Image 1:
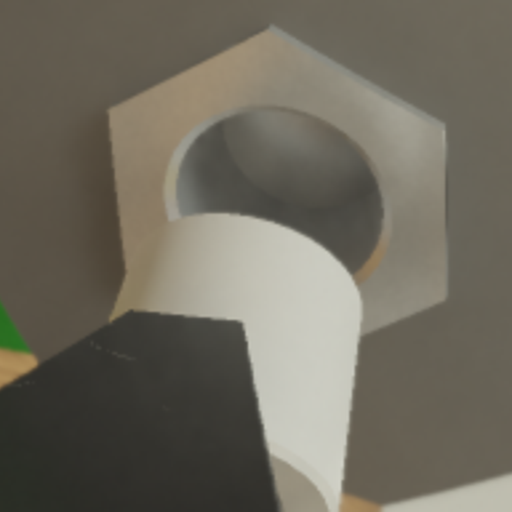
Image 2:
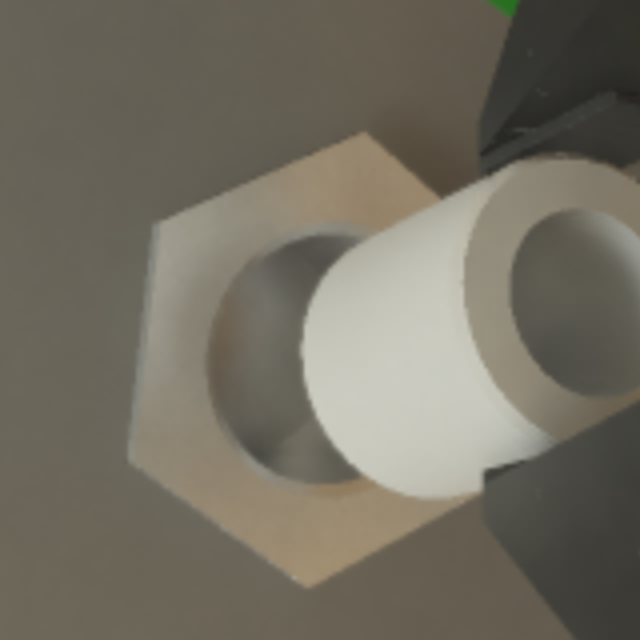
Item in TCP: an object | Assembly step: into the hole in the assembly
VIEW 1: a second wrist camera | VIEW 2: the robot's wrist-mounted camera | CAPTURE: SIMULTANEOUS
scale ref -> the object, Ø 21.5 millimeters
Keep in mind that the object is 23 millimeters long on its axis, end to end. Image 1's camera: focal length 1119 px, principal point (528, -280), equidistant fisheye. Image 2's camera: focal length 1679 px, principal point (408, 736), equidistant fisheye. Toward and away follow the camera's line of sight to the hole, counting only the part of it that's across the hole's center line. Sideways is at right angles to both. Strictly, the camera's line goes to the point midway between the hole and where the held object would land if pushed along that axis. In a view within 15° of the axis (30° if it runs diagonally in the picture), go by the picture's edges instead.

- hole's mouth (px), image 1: (276, 210)
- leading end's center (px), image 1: (244, 296)
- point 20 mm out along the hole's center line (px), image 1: (233, 312)
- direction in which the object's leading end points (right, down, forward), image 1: [-0.03, -0.31, 0.95]
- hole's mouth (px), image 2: (336, 360)
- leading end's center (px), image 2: (426, 363)
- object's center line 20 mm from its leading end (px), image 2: (571, 310)
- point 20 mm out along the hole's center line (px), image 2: (452, 381)
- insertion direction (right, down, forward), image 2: [-0.48, -0.27, 0.83]
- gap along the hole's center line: 15.7 mm
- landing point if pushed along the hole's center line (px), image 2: (338, 348)
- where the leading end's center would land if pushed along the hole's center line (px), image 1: (276, 219)
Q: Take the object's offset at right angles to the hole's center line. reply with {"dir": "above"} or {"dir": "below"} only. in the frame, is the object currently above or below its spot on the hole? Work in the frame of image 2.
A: {"dir": "above"}
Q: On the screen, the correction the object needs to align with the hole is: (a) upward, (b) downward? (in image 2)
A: (b) downward
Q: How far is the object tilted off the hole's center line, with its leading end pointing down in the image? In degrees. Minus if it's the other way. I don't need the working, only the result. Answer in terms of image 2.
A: 15
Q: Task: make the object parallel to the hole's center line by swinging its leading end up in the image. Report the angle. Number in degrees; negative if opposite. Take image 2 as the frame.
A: 15
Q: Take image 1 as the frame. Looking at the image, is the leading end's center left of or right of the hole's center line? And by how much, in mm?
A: right, 0.4 mm
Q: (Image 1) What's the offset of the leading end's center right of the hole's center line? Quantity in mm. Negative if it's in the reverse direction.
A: 0.4
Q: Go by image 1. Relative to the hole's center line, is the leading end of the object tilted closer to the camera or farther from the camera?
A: closer
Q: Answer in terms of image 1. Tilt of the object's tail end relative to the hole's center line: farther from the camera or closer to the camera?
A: farther
